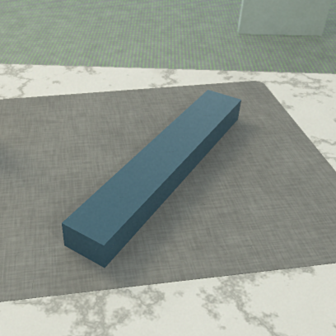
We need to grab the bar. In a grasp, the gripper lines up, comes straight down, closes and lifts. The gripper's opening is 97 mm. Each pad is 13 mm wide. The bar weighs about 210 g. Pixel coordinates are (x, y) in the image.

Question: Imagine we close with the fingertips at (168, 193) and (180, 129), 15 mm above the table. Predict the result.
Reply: A finger hits the bar on the way in.
